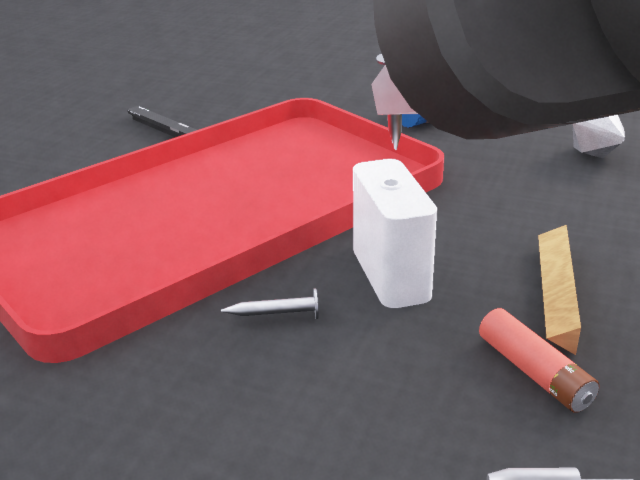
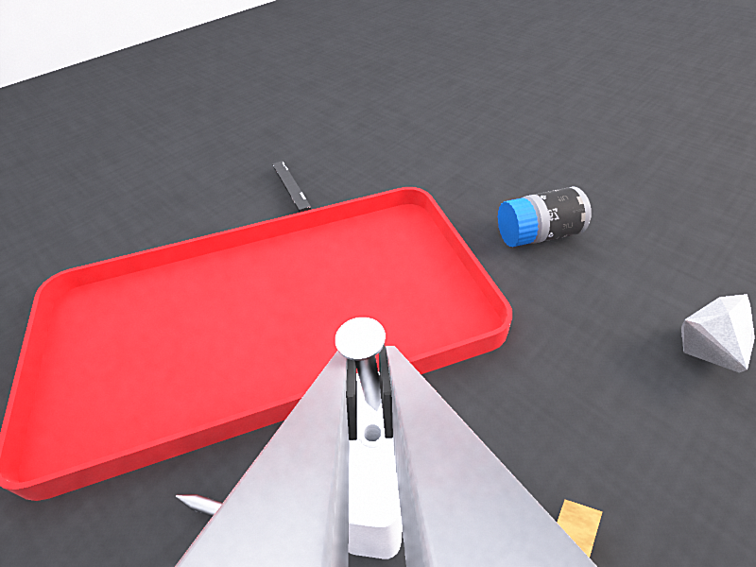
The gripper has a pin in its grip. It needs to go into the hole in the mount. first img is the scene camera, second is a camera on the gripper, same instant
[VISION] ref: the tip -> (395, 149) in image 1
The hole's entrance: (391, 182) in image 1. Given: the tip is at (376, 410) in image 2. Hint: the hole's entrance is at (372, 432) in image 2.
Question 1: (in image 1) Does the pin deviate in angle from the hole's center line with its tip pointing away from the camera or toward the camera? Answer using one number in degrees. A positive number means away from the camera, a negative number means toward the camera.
1

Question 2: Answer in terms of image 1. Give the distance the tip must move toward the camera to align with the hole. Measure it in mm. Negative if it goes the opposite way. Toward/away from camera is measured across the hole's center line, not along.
1.8

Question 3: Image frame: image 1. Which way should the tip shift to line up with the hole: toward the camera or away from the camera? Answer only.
Toward

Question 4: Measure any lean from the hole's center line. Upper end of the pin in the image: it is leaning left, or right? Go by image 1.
left

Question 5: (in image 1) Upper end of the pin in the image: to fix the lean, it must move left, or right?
right

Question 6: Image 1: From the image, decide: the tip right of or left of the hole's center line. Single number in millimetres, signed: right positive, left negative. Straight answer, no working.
1.7

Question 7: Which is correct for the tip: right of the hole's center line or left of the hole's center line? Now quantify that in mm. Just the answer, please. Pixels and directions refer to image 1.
1.7 mm right
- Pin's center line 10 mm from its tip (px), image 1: (395, 127)
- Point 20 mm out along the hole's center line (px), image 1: (392, 140)
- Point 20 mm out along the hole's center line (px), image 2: (368, 405)
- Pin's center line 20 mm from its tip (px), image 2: (369, 378)
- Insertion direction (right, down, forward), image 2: [0.05, 0.68, 0.74]
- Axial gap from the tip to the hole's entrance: 15.1 mm
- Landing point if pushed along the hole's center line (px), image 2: (378, 430)
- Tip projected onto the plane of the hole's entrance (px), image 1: (395, 180)
